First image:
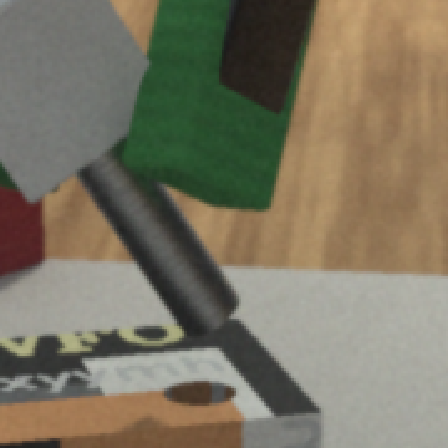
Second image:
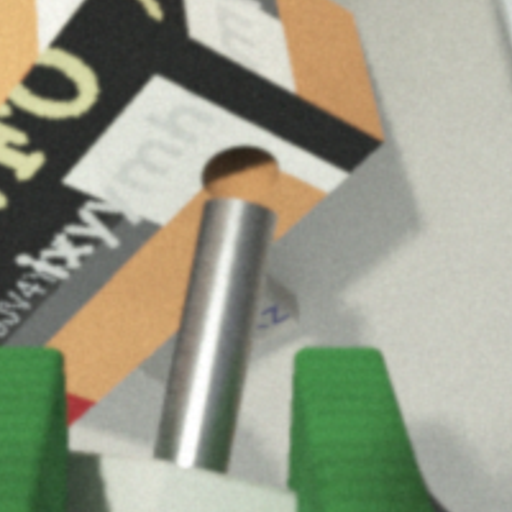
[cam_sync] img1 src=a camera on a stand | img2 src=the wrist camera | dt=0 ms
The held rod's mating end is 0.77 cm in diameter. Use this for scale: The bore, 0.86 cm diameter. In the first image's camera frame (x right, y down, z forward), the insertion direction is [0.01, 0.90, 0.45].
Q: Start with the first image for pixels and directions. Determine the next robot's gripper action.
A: Swing the held rod's tail end 30° right and 13° to the far side, pivoting on its leading end. Move the held rod 1.4 mm left and 3.4 mm to the near side. Then push it straight in.
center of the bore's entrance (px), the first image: (199, 393)
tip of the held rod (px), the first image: (211, 314)
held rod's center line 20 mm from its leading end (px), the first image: (119, 180)
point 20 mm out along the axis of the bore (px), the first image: (198, 224)
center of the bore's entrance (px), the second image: (240, 174)
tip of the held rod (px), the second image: (240, 210)
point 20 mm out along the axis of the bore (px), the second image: (264, 321)
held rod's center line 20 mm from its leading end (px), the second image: (202, 402)
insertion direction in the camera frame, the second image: [-0.09, -0.84, 0.54]
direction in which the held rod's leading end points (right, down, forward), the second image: [0.20, -0.98, 0.08]
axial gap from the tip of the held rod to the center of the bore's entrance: 8.4 mm
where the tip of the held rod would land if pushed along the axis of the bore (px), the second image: (231, 151)
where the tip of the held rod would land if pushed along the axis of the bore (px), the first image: (211, 383)
